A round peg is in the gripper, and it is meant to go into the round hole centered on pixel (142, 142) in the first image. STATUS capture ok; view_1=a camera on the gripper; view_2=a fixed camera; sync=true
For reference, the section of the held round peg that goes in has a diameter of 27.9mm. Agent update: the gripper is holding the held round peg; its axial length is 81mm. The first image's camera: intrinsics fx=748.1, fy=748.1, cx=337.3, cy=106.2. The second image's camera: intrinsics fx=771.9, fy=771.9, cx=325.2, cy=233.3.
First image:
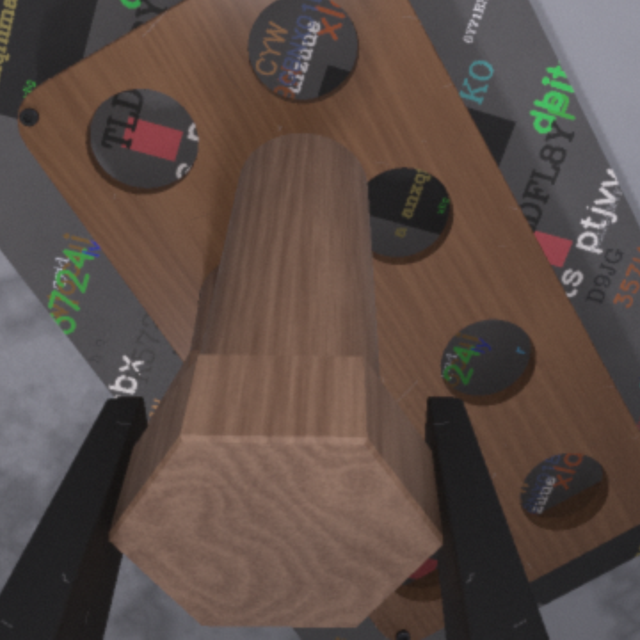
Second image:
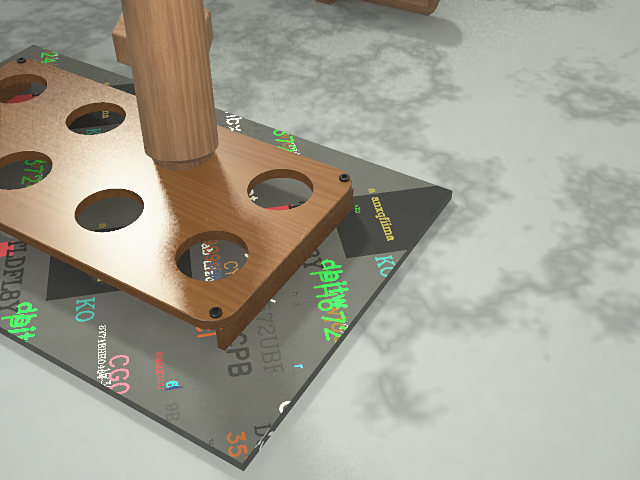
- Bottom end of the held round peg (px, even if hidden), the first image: (303, 184)
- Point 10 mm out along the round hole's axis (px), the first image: (135, 154)
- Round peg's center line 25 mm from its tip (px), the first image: (298, 256)
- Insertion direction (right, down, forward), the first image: [-0.09, -0.25, 0.97]
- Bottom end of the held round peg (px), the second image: (182, 151)
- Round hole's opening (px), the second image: (280, 188)
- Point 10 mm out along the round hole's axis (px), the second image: (279, 170)
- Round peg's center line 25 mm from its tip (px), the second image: (174, 88)
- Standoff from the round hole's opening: 33.8 mm
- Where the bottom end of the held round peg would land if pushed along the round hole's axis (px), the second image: (193, 218)
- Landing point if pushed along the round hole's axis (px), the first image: (297, 140)

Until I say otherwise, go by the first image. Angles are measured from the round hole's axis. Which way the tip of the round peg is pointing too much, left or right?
It points too much to the right.

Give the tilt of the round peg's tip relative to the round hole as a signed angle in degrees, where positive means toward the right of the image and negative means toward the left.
+2°

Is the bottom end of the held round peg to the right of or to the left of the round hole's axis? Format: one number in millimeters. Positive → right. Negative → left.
38.8

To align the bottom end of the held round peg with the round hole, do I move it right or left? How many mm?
38.8 mm left

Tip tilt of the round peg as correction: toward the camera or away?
As correction, the tip should be tilted 13° away from the camera.

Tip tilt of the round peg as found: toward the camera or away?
As found, the tip is tilted 13° toward the camera.
